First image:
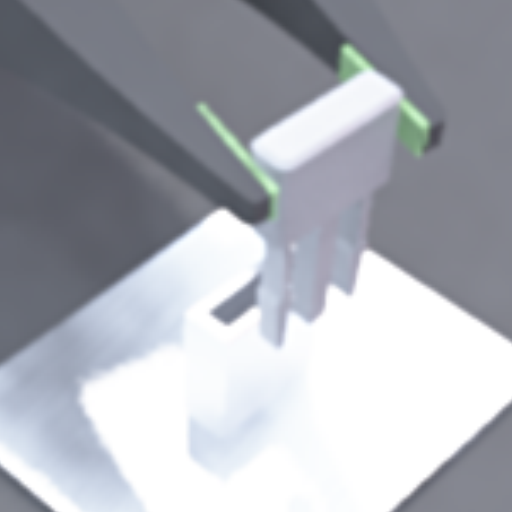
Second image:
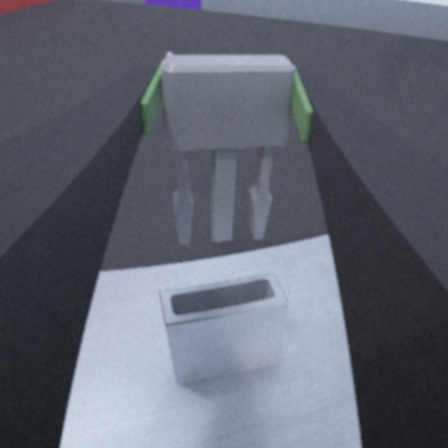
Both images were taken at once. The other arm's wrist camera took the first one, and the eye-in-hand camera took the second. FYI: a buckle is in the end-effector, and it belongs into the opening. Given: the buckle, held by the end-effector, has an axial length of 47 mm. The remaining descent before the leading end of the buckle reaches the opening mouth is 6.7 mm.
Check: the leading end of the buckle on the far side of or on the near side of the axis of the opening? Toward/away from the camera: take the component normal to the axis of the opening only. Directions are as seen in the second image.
Far side

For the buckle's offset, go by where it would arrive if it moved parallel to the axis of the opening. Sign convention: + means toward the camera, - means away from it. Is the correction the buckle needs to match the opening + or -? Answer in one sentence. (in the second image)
The correction is +.

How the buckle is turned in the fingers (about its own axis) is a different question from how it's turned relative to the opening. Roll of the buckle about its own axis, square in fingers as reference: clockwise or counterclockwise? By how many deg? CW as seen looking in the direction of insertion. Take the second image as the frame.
Counterclockwise, 10°

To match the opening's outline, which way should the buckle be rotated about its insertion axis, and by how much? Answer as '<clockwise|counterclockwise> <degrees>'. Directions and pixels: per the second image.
counterclockwise 5

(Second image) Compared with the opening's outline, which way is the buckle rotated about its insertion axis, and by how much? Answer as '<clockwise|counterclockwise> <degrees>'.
clockwise 5

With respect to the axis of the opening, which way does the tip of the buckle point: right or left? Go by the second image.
Left
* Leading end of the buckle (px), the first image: (307,314)
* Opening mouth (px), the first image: (257,289)
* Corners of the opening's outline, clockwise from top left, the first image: (202,312), (285,250), (310,267), (227,330)
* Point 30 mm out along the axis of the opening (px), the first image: (268,170)
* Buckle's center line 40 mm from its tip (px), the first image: (325,149)
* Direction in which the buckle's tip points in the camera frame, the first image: [-0.01, 0.53, 0.85]
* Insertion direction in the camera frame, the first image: [-0.03, 0.56, 0.83]
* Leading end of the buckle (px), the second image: (220,235)
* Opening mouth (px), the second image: (222,297)
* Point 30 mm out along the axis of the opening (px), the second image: (221,201)
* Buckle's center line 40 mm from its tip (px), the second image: (227,91)
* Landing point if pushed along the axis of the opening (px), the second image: (220,253)
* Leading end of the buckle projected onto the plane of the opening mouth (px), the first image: (304,338)

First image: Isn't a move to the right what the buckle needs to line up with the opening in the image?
No

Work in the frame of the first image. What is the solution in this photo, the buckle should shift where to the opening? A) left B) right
A

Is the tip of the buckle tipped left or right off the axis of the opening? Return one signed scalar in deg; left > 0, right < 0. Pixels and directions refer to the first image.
-1
